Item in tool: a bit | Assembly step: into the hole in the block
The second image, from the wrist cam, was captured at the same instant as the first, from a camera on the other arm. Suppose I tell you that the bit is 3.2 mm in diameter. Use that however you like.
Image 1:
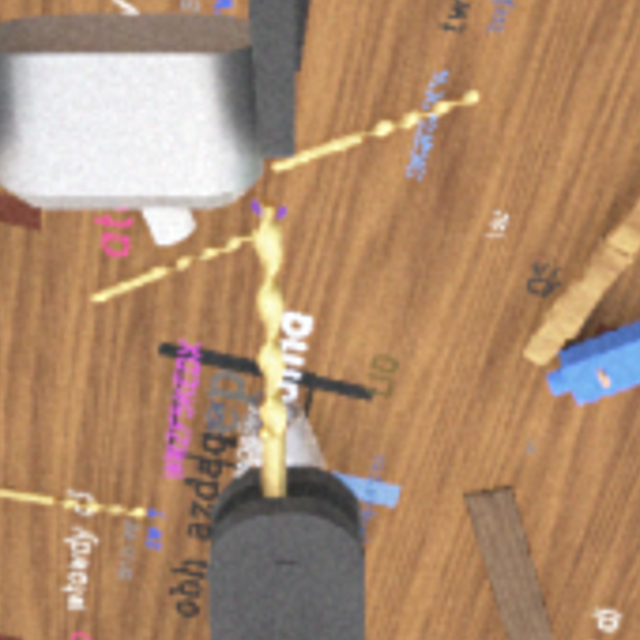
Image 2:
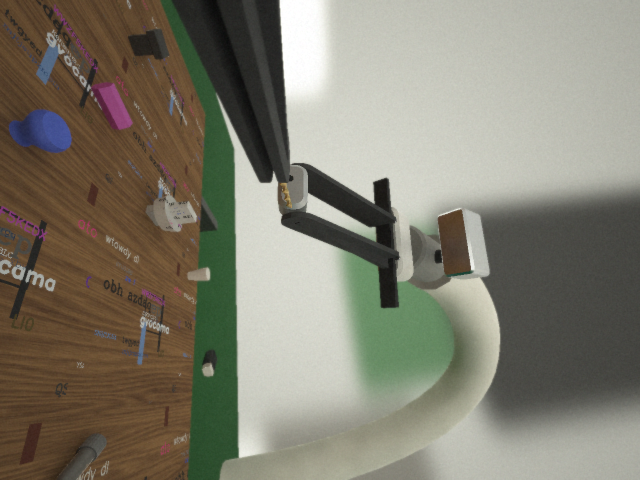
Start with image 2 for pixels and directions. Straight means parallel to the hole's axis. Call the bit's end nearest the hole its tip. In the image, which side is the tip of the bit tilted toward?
Right
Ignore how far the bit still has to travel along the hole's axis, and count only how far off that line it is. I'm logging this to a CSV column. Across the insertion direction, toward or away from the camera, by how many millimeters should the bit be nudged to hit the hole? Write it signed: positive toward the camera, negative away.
-17.6
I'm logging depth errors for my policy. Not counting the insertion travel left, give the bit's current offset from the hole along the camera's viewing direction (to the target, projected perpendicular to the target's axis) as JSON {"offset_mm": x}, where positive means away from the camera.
{"offset_mm": -17.6}
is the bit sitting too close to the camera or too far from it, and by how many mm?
too close to the camera, 17.6 mm
